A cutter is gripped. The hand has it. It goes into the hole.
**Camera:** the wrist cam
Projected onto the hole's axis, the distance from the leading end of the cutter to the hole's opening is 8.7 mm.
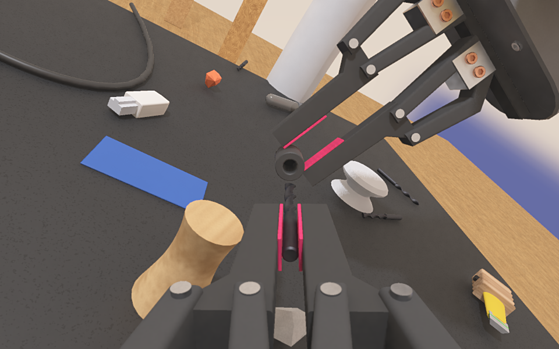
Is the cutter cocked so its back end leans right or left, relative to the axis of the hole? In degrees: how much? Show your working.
Leading end at (290, 185)
50 mm back along its center line: (290, 233)
If it were straight, that would be at (296, 229)
The difference has a component of 7.0 px left
At about 2.9 px/mm, that's 7.0 / 2.9 = 2.4 mm
Its back end leans asin(2.4 / 50) = 3° that way, so its leading end points right
Final answer: left, 3°
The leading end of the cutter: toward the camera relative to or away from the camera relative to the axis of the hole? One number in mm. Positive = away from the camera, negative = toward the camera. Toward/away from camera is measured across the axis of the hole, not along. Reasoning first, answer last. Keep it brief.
Leading end at (290, 185), hole at (290, 166)
Gap along the axis ≈ 8.7 mm
Pushed straight in, it lands at (289, 180)
Its miss has a component of 13.0 px away from the camera
Scale that way ≈ 1.95 px/mm
Offset = 13.0 / 1.95 = 6.7 mm
Final answer: 6.7
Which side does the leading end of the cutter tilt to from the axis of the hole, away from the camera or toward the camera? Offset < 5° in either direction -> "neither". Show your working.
Leading end at (290, 185)
50 mm back along its center line: (290, 233)
If it were straight, that would be at (296, 229)
The difference has a component of 3.4 px away from the camera
At about 2.66 px/mm, that's 3.4 / 2.66 = 1.3 mm
Its back end leans asin(1.3 / 50) = 1° that way, so its leading end points toward the camera
Final answer: neither
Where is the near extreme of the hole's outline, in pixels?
(288, 159)
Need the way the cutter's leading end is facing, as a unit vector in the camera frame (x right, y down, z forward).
[0.03, -0.30, 0.95]
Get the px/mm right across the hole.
2.0
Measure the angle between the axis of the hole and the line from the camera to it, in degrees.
15°
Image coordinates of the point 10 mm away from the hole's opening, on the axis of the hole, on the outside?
(291, 172)
